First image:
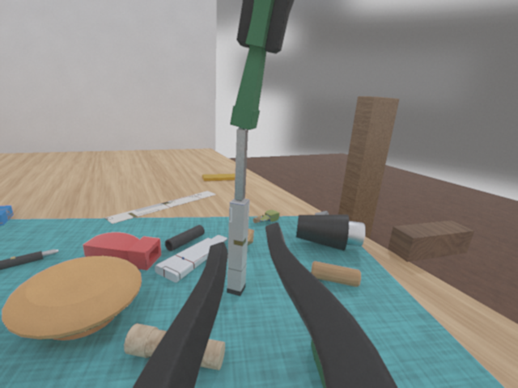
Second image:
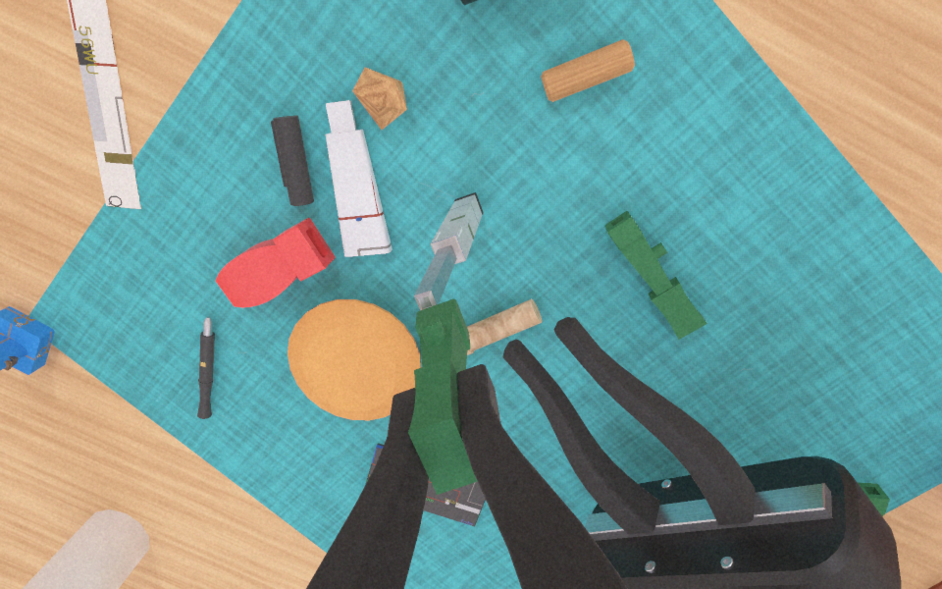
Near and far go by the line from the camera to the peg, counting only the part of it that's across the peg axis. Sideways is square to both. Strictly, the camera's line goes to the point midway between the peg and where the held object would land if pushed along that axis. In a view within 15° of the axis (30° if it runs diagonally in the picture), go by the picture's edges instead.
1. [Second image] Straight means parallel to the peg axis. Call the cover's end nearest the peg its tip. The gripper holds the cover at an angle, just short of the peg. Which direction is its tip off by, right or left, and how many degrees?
Left, 8 degrees
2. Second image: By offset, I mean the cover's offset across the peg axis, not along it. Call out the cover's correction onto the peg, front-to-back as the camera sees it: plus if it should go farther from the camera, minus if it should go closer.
-3.3 mm
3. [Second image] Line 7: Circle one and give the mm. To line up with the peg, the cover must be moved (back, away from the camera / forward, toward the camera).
Forward, toward the camera, 3.3 mm
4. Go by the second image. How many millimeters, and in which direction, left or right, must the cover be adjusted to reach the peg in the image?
7.1 mm, left
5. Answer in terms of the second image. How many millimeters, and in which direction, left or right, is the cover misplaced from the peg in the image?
7.1 mm, right
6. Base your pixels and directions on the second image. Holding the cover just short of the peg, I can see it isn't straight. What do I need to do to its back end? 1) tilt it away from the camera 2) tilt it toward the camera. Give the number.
1
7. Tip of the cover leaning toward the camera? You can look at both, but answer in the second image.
No
